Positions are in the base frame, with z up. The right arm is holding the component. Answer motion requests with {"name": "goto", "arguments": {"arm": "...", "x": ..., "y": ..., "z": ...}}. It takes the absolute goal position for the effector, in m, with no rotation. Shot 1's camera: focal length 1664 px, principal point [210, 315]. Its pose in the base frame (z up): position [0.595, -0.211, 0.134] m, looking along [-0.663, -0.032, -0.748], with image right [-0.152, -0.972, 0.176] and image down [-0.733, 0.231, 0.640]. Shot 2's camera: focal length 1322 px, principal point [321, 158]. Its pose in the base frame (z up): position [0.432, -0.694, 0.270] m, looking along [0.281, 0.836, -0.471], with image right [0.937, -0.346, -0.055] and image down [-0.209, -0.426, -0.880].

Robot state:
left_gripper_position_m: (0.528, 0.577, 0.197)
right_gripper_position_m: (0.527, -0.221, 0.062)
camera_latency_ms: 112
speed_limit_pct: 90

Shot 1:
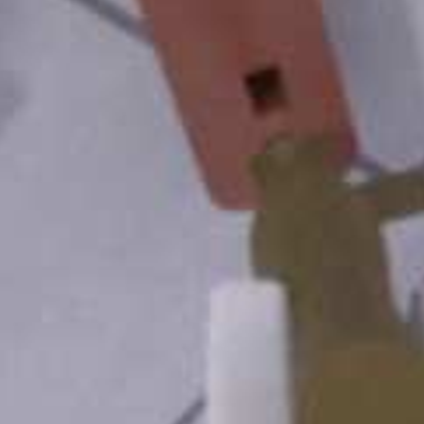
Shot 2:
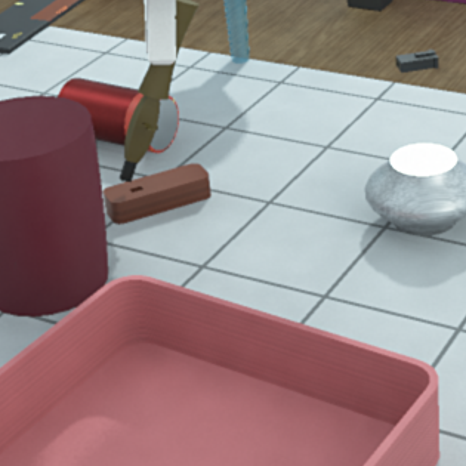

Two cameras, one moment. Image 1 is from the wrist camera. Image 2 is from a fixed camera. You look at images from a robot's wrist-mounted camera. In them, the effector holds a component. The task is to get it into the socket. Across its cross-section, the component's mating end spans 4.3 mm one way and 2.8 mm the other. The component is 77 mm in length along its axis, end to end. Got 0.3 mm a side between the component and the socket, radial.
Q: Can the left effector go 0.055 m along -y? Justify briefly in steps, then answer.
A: Now at (0.528, 0.577, 0.197)
Move by (0.000, -0.055, 0.000)
x: 0.528 + 0.000 = 0.528
y: 0.577 - 0.055 = 0.522
z: 0.197 + 0.000 = 0.197
Answer: {"name": "goto", "arguments": {"arm": "left", "x": 0.528, "y": 0.522, "z": 0.197}}
